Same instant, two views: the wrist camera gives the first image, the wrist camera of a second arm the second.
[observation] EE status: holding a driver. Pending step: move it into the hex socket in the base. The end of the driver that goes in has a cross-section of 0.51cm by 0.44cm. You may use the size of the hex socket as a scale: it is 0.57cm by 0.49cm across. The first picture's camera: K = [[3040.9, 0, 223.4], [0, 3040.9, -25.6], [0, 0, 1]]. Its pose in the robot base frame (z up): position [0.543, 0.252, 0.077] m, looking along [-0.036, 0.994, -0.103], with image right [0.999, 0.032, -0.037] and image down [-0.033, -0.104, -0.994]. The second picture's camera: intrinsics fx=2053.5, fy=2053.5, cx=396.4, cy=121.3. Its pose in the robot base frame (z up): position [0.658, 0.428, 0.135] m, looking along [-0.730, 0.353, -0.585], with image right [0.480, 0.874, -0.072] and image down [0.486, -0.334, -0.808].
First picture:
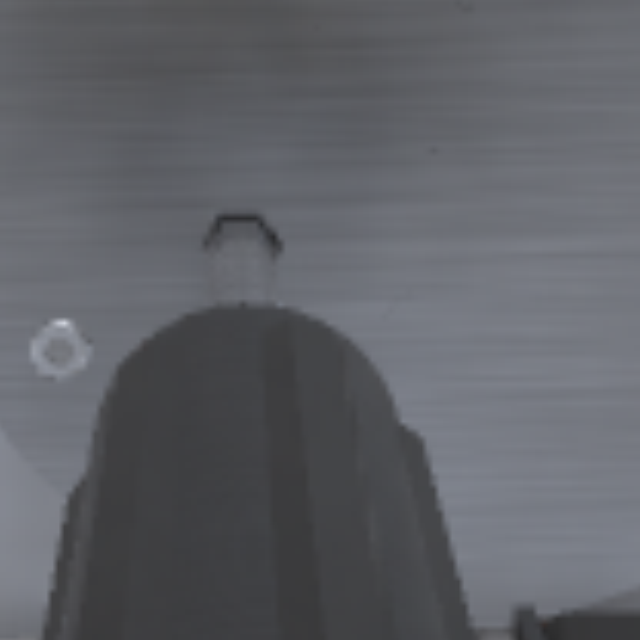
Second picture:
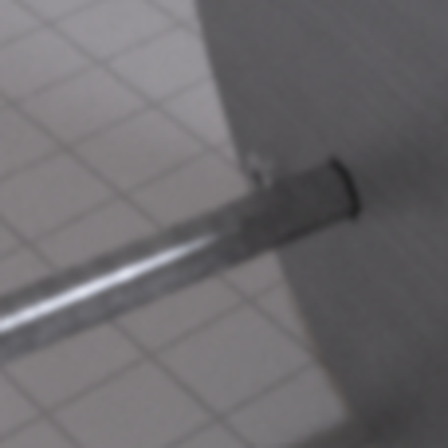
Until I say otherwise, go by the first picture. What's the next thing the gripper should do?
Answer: It's lined up and straight, so guide it straight in.
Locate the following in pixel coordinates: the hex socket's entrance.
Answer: (241, 247)
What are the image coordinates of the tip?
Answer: (240, 249)
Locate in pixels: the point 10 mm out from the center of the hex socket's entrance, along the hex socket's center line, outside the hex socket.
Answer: (242, 273)
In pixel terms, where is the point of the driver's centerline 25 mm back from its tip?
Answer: (242, 318)
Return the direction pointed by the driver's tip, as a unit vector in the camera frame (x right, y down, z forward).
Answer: [0.00, -0.10, 0.99]
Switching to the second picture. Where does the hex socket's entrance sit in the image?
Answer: (342, 188)
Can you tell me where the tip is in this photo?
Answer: (340, 189)
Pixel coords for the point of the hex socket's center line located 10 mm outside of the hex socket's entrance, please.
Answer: (234, 233)
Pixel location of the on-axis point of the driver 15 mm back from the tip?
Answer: (176, 257)
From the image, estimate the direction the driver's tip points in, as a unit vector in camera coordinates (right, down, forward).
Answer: [0.86, -0.35, 0.38]
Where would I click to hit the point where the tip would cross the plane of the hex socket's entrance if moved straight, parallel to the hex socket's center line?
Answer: (341, 188)
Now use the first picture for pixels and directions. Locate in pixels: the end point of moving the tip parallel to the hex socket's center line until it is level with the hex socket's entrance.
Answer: (240, 248)
